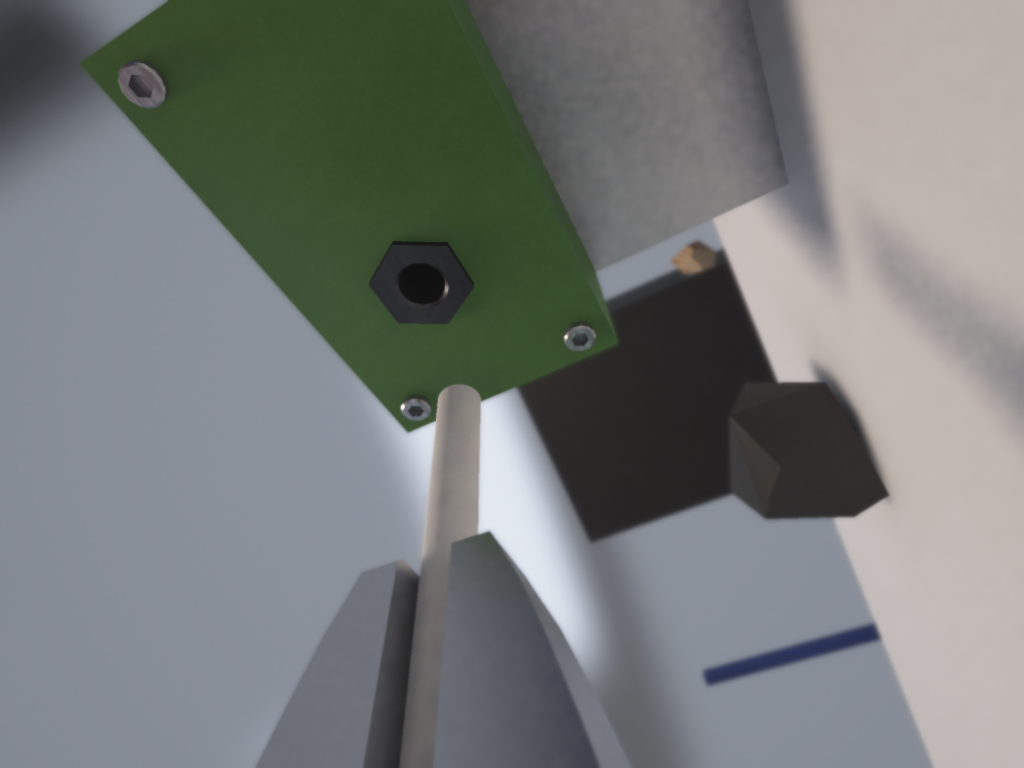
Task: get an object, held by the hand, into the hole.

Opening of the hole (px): (421, 286)
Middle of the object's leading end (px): (459, 401)
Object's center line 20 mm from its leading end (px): (453, 496)
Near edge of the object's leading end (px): (460, 384)
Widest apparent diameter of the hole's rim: 47 px
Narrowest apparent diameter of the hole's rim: 40 px
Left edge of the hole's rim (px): (398, 284)
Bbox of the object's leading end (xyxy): [438, 384, 481, 417]
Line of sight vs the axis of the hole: 31°
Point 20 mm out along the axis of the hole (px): (414, 362)
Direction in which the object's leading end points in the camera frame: [-0.03, -0.61, 0.79]
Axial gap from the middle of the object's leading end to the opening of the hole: 0.0142 m
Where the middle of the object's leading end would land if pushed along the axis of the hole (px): (459, 347)

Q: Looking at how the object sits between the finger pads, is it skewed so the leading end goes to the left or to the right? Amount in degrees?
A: 1° right

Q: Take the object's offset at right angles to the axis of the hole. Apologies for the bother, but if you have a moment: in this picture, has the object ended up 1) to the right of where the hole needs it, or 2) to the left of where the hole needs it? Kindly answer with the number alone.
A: 1

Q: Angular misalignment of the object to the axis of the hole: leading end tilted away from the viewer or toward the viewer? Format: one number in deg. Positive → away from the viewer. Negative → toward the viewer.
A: 2

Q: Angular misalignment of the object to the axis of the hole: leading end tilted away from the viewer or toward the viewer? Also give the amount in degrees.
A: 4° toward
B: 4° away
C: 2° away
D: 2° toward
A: C

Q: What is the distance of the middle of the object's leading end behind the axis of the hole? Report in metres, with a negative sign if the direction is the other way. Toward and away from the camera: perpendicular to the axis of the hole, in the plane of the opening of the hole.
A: 0.0120

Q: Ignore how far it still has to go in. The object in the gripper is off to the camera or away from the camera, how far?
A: Away from the camera, 12.0 mm.

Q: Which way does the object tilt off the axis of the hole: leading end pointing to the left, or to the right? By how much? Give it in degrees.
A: 2° right
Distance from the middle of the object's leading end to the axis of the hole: 0.0138 m
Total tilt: 3°
